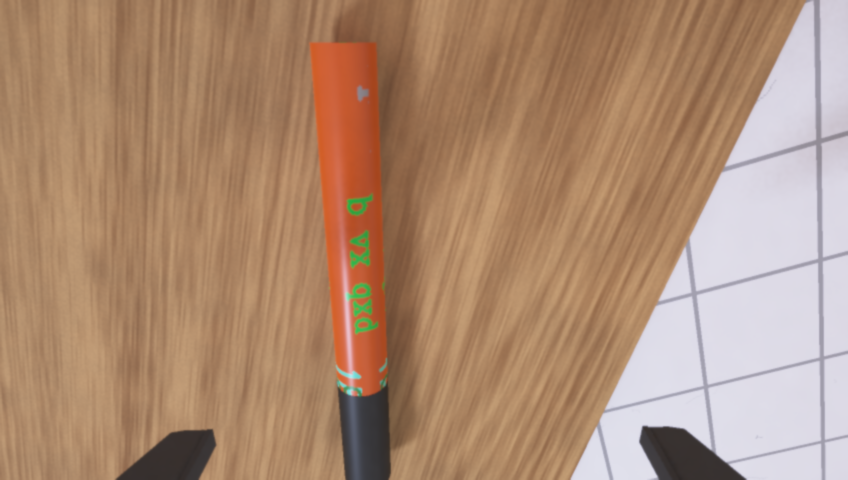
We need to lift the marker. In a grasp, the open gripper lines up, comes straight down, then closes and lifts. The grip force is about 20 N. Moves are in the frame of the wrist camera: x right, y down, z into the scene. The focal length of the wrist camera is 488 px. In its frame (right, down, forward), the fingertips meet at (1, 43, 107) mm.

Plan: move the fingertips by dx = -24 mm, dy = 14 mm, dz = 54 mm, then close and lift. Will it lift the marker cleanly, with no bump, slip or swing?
Yes

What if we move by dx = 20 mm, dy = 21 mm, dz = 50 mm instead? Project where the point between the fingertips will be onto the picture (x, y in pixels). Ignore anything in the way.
(489, 437)

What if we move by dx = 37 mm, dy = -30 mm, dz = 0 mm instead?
(597, 298)
